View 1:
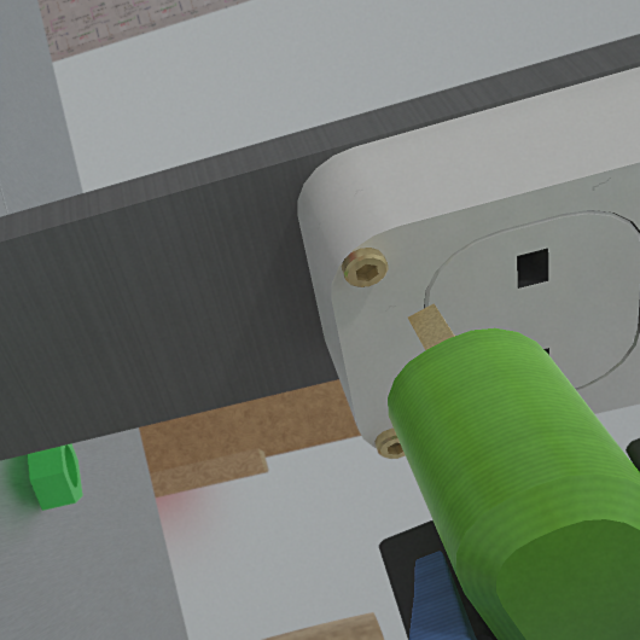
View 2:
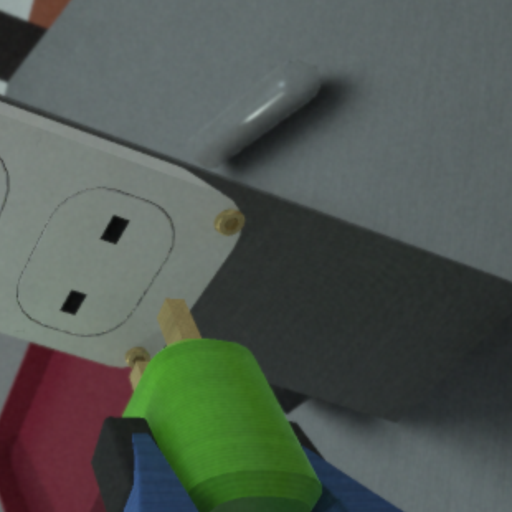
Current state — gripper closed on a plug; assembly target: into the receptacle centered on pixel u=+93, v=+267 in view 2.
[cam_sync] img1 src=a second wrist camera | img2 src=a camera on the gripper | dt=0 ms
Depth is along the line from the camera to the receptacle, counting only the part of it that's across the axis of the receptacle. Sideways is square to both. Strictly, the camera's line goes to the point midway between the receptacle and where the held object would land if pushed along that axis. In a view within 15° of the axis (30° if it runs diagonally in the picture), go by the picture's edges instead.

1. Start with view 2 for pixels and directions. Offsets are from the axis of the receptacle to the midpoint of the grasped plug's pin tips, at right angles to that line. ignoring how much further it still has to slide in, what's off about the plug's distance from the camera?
it's too far
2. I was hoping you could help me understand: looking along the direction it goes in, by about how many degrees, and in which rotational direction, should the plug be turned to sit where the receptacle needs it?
18.0° clockwise
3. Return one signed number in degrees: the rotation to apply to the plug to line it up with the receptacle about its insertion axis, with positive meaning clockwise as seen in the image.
18.0
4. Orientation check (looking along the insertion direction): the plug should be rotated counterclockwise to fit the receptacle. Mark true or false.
False
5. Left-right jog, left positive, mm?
2.8 mm
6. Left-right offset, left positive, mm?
-2.8 mm
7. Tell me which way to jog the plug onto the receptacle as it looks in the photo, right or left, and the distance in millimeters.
Left, 2.8 millimeters
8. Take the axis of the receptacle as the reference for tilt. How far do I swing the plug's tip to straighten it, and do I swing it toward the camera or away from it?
9.6°, away from the camera
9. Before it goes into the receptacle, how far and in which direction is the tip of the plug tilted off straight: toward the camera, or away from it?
9.6° toward the camera
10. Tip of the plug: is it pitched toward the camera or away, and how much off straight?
Toward, 9.6°
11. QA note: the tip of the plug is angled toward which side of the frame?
Right
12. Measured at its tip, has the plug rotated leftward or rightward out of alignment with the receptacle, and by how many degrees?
Rightward, 10.9°
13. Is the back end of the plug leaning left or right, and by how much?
Left, 10.9°
